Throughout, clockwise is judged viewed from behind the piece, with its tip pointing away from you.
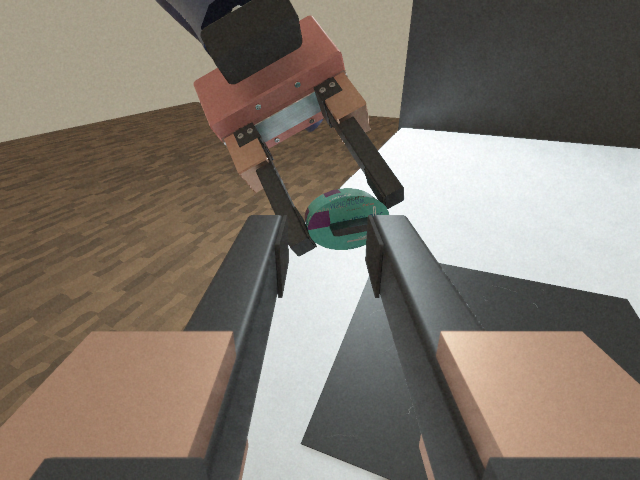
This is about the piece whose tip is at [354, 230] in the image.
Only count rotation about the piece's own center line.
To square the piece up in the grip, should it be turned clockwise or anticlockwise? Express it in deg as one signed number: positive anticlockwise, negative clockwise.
-19
